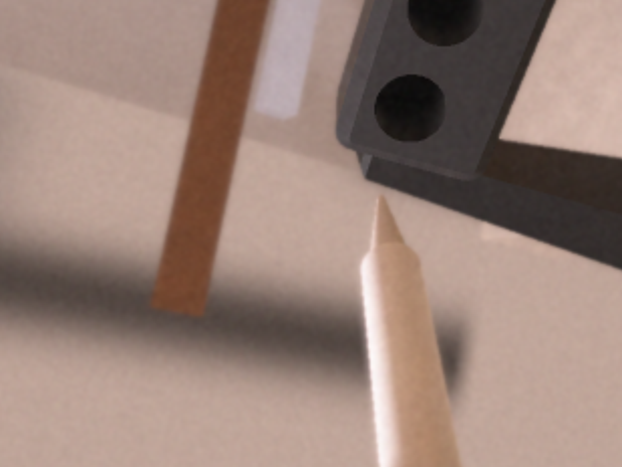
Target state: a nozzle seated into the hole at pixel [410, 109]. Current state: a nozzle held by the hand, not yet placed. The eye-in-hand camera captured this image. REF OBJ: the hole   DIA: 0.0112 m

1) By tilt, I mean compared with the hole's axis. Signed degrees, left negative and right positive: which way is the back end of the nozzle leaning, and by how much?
+2.4°
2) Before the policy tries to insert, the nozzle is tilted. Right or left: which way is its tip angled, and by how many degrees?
Left, 2.4 degrees
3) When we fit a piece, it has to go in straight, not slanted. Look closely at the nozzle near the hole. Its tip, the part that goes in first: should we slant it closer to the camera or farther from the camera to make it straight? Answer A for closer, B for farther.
B
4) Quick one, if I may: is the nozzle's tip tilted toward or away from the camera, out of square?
Toward
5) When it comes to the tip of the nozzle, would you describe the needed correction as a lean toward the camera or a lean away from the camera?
Away
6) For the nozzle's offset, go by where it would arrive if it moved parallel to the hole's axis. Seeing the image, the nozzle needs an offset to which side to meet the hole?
The right
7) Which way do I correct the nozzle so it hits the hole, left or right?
right
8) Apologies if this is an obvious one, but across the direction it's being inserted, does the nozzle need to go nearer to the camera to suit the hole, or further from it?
nearer
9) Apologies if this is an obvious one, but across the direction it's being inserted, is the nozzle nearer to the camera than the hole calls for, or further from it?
further
